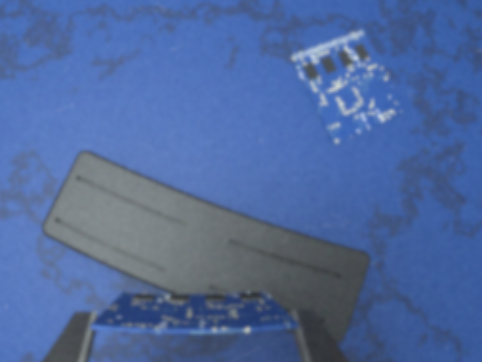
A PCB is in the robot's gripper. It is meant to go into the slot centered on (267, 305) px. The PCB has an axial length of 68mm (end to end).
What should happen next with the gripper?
Swing the PCB's tail end 5 deg toward the top of the picture, pivoting on its leading end. Roll it 22 deg clockwise, as seen from its tail end. Move the PCB 36.8 mm to the right and 9.3 mm toward the bottom of the picture. Then slide it straight in.
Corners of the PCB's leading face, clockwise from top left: [125, 291], [262, 290], [262, 293], [125, 294]
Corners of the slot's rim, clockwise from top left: [211, 284], [324, 318], [323, 322], [209, 288]
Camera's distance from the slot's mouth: 24.9 cm
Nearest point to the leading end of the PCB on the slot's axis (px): [279, 311]
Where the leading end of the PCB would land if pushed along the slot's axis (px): [192, 290]
